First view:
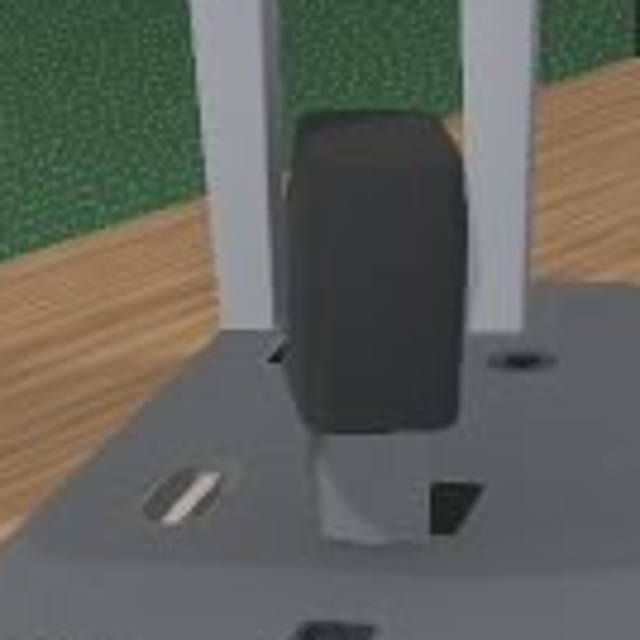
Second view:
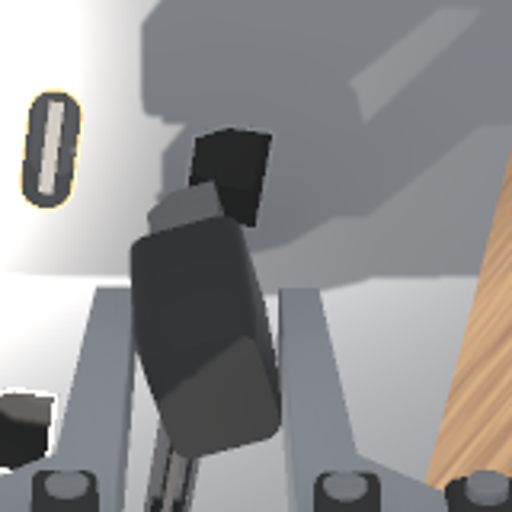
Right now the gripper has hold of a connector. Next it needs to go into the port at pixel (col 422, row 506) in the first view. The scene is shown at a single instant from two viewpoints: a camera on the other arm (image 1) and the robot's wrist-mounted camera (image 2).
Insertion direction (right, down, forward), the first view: [0.00, 0.95, 0.30]
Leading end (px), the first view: (365, 513)
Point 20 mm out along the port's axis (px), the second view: (228, 237)

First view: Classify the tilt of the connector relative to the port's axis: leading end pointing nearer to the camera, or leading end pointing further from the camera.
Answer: Further

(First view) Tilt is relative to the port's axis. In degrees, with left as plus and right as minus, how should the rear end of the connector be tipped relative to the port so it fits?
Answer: +4°

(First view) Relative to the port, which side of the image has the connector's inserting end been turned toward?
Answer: Left

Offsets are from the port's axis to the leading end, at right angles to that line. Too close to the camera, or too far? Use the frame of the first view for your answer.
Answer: Too close.

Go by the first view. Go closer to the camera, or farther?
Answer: Farther.
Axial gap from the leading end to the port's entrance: 0.2 cm

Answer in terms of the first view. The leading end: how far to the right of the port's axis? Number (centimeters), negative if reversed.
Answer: -0.6

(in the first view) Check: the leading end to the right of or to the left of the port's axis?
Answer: Left
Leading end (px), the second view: (191, 231)
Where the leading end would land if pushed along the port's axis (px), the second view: (192, 225)
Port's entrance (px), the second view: (227, 176)
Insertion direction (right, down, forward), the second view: [0.01, -0.33, 0.94]
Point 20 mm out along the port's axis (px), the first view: (416, 325)
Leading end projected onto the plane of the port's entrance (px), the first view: (366, 533)
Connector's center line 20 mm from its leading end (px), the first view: (371, 333)
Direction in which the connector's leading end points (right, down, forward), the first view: [-0.07, 0.92, 0.38]

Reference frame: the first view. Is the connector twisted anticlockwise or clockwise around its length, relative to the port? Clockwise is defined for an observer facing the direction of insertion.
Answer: Anticlockwise

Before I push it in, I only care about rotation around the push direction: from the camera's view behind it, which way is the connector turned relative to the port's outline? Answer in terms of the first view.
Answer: Counterclockwise

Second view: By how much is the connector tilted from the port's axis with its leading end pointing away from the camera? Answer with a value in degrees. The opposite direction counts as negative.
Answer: -4

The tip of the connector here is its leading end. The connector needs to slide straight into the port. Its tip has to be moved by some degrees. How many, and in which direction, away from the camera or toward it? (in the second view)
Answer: 4 degrees, away from the camera.
